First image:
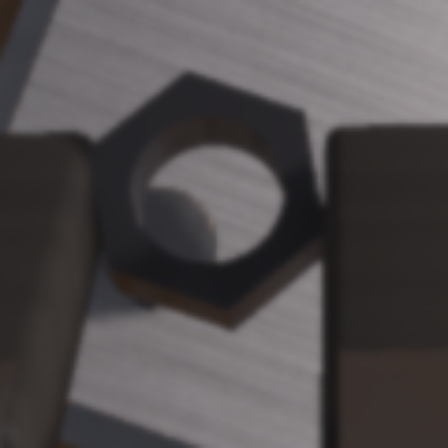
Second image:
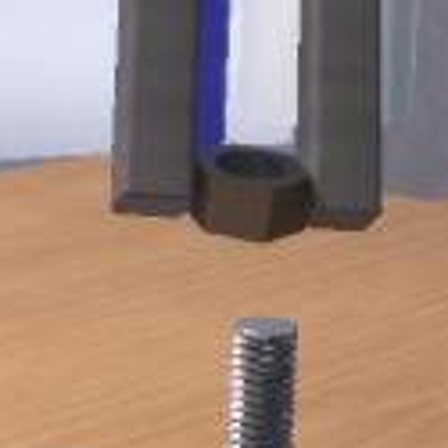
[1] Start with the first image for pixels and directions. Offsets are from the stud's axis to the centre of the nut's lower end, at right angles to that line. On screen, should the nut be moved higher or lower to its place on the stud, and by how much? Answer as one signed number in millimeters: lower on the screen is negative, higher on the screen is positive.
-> -1.1 mm

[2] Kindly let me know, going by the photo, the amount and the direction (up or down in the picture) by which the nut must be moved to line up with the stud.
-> Down, 1.1 mm

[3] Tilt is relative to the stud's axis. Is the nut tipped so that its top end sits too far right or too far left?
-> left

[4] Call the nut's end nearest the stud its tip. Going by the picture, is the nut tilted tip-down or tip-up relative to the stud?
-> tip-down

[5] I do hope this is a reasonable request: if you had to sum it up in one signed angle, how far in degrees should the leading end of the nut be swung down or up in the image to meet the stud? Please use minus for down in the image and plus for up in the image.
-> +10°

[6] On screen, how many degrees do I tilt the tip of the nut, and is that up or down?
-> 10°, up

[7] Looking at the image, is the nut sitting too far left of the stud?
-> No
